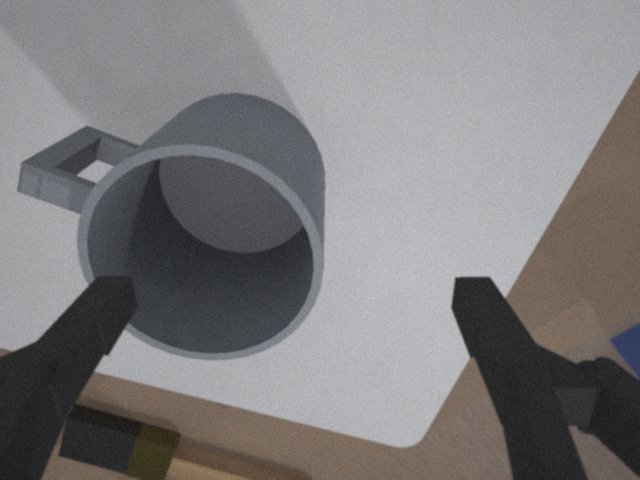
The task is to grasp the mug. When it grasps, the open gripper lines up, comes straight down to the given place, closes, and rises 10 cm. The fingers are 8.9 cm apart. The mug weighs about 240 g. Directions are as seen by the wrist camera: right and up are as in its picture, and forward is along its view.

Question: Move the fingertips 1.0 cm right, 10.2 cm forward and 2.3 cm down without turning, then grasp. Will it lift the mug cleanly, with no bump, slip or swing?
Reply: No.
